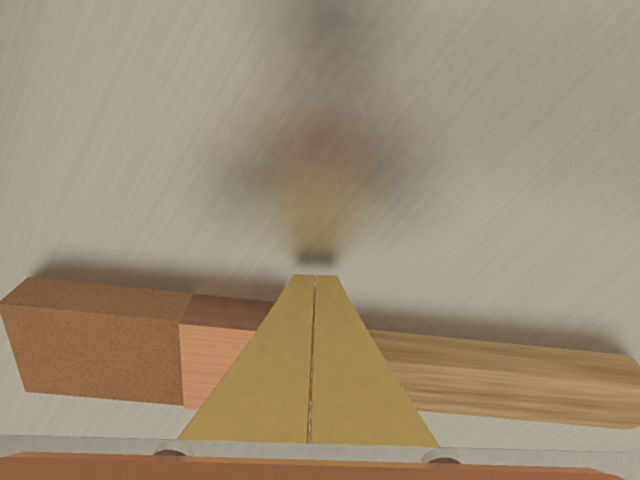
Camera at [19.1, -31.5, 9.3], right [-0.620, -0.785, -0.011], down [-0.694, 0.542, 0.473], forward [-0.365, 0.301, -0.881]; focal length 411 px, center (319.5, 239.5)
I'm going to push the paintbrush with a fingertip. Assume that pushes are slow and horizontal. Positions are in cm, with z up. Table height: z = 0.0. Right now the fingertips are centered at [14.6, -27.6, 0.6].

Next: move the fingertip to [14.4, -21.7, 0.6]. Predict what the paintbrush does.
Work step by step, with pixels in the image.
The push goes from [315, 282] to [167, 385].
In the image, it goes mostly left.
The center of mass is at [306, 362].
The push's line passes above the center of mass.
Pushing left, above the center of mass, turns it counterclockwise.
Answer: It slides, and turns counterclockwise by about 20° (seen from above).

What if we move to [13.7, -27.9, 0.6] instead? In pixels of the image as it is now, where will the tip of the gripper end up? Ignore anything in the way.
[343, 297]

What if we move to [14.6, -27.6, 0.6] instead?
[315, 284]
